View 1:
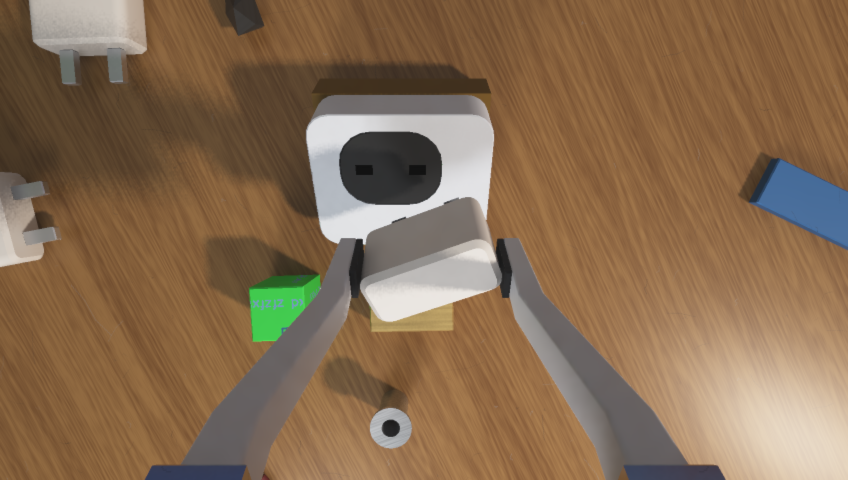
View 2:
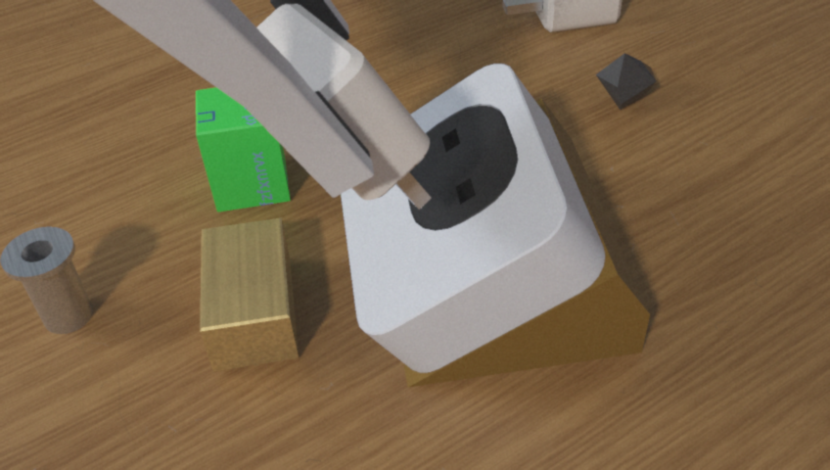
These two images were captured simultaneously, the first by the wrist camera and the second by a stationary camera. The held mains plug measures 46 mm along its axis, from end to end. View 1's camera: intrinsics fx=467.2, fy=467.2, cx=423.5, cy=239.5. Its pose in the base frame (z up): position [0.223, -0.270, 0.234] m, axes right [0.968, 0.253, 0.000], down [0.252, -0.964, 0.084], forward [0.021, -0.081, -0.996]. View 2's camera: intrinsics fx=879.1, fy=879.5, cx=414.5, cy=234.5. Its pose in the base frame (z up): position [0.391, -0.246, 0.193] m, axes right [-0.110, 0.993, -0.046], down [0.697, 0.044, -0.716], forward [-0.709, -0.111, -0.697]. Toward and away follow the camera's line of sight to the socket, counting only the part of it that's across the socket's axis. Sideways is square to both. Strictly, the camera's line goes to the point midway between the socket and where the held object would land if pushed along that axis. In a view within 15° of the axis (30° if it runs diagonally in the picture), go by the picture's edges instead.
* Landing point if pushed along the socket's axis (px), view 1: [426, 190]
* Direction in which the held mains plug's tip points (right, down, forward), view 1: [-0.03, -0.55, 0.84]
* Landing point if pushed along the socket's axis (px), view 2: [437, 218]
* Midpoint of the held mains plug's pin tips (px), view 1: [426, 212]
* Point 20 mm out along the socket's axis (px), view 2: [417, 119]

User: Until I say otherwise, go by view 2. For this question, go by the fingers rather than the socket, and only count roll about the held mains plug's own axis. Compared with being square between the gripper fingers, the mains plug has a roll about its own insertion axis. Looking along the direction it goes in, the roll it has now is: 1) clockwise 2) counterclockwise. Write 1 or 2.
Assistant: 2

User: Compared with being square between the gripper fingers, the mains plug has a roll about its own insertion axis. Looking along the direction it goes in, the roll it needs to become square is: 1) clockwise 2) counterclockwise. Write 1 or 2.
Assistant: 1

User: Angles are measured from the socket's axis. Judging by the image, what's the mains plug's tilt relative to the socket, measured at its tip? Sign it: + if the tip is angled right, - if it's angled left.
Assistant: -3°

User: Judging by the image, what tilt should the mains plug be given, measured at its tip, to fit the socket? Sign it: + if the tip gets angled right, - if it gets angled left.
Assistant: 3°
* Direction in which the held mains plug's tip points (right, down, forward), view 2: [0.51, 0.55, 0.67]

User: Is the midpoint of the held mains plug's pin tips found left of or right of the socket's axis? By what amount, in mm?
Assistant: Left, 14 mm
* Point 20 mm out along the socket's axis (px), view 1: [387, 195]

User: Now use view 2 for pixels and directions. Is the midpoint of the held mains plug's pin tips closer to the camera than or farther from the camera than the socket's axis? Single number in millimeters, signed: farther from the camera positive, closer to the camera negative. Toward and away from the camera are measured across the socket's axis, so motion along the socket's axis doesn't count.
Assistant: -11

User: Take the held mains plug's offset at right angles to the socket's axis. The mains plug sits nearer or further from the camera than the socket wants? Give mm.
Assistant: Nearer, 11 mm.
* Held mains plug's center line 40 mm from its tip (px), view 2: [306, 72]

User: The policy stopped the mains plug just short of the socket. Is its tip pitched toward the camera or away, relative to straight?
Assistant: Its tip is pitched away from the camera.
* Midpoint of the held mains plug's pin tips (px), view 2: [399, 179]
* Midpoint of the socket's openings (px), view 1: [390, 170]
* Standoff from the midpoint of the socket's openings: 18 mm

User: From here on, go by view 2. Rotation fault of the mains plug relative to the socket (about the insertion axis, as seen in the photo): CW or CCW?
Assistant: CCW

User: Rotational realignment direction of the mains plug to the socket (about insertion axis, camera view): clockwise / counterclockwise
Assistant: clockwise
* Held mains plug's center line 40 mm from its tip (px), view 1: [430, 274]
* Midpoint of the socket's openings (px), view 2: [457, 164]
